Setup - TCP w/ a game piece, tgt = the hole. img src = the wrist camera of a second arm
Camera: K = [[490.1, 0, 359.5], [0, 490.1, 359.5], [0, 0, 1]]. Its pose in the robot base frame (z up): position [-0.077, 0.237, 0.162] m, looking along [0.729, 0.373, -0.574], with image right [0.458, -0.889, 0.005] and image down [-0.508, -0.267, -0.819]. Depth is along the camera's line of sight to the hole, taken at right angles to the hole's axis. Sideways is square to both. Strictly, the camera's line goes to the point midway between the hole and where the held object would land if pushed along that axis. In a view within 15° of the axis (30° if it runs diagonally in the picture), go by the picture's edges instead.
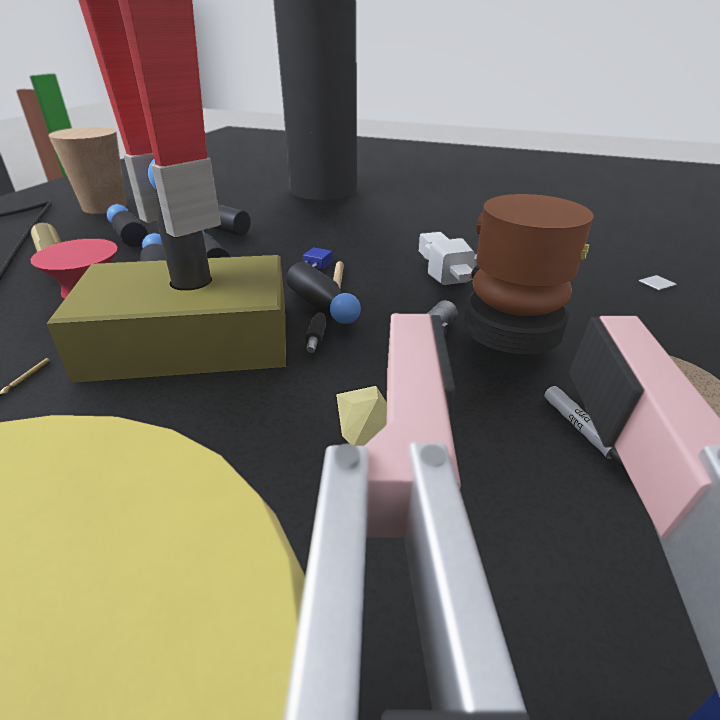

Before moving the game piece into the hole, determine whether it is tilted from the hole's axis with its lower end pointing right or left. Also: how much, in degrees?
0°
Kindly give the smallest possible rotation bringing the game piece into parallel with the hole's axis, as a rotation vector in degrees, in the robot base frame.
[0, 0, 0]
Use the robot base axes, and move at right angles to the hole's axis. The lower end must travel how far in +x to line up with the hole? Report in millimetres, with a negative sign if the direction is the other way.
-0.4
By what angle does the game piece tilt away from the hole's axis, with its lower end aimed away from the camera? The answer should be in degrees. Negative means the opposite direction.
0
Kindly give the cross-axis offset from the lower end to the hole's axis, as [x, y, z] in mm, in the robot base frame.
[-0.4, 0.1, 0.0]
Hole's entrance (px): (191, 281)
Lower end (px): (191, 280)
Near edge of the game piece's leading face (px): (193, 288)
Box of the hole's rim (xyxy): [169, 272, 212, 290]
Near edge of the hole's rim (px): (192, 290)
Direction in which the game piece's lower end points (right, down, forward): [-0.01, 0.82, 0.58]
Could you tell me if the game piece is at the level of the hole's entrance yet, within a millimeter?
Yes
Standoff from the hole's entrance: 0.2 mm
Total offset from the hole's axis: 0.4 mm
